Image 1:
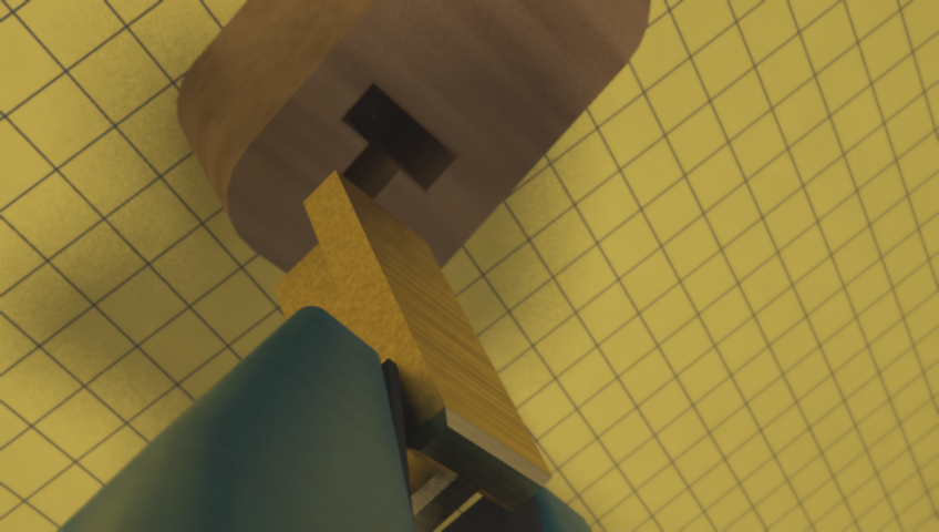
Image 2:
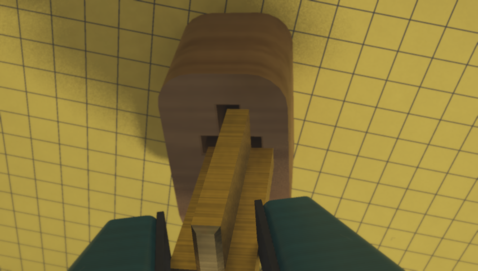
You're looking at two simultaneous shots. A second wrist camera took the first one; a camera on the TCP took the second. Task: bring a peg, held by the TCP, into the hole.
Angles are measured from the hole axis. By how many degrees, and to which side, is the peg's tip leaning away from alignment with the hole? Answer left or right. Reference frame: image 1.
5 degrees, right
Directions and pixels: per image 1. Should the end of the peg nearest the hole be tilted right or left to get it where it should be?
left
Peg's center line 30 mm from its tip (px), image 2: (215, 235)
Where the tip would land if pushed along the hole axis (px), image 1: (302, 201)
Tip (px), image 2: (240, 136)
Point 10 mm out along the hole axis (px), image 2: (224, 160)
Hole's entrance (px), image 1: (375, 170)
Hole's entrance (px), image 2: (229, 131)
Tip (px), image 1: (333, 248)
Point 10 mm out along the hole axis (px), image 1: (407, 207)
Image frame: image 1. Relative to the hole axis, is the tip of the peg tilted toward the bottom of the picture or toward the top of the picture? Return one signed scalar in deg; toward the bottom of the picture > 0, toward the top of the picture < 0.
-5
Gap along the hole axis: 11.4 mm
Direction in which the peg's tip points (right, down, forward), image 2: [0.13, -0.52, 0.85]
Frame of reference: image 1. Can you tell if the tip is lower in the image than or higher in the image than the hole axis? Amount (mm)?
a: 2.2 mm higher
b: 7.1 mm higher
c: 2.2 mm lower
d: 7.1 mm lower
c
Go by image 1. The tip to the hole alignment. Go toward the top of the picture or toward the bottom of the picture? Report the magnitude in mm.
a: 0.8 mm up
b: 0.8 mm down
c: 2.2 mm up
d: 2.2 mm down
c
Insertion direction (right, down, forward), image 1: [-0.40, -0.45, 0.80]
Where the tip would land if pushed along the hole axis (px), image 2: (246, 103)
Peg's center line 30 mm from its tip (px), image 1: (418, 451)
